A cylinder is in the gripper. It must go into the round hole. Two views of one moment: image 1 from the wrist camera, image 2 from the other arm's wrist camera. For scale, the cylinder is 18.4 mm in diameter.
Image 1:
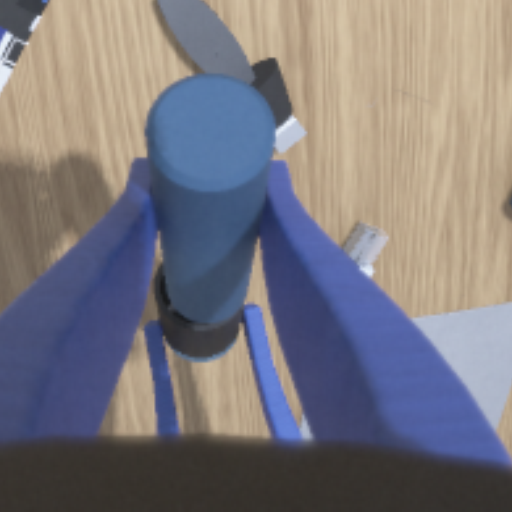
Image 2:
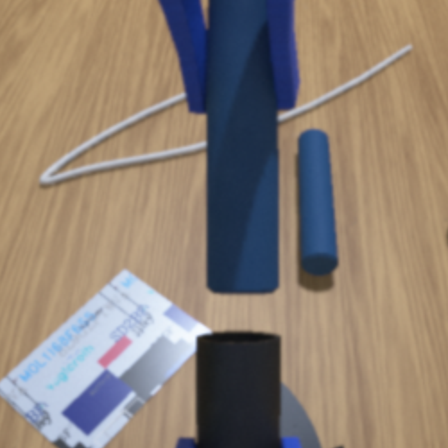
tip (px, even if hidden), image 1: (207, 285)
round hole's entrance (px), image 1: (200, 286)
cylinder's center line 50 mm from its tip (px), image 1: (208, 219)
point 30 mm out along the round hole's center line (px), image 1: (199, 252)
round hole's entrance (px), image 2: (238, 336)
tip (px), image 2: (242, 292)
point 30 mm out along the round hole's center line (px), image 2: (238, 220)
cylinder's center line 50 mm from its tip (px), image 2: (242, 95)
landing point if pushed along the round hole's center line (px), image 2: (242, 338)
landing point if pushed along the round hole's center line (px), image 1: (207, 297)

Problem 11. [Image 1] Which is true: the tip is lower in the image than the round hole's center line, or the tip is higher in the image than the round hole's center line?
lower

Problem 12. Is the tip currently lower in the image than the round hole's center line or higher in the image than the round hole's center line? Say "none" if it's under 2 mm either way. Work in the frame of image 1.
lower

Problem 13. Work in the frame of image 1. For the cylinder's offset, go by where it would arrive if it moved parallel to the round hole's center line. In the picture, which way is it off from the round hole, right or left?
right

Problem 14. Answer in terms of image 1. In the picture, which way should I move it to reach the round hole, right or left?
left
